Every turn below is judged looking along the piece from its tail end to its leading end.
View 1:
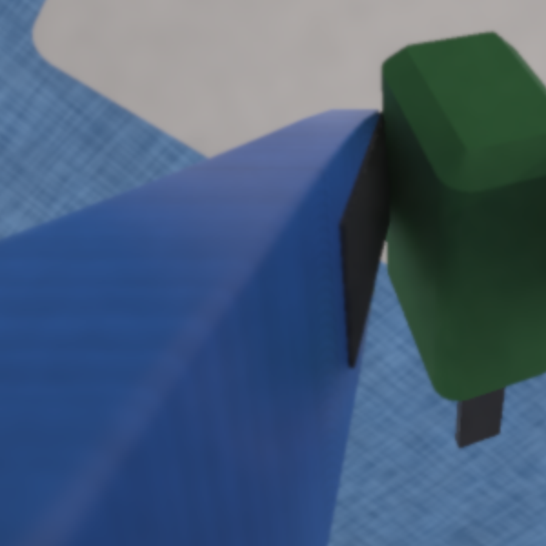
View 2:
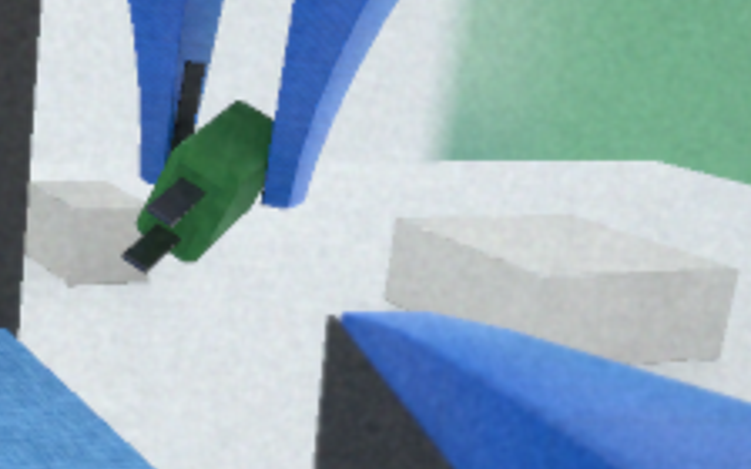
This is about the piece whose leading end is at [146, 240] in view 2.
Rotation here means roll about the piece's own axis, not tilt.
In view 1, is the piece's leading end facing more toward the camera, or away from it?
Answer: Away
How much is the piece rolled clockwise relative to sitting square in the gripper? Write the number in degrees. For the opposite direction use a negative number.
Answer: -22.1
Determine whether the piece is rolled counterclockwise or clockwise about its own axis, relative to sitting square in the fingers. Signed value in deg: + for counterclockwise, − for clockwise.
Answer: 22.1
